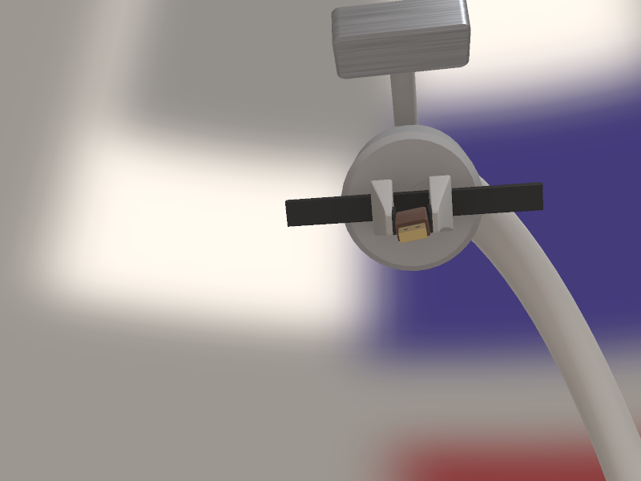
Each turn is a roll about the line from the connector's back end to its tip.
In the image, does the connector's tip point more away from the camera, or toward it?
Toward
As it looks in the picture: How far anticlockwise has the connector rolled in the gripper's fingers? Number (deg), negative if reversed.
8.3
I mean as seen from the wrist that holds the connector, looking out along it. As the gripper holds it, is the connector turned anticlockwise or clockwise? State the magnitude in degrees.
Clockwise, 8.3°
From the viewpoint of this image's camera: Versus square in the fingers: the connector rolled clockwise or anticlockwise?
Anticlockwise
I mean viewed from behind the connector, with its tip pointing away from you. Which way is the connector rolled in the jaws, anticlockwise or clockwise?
Clockwise
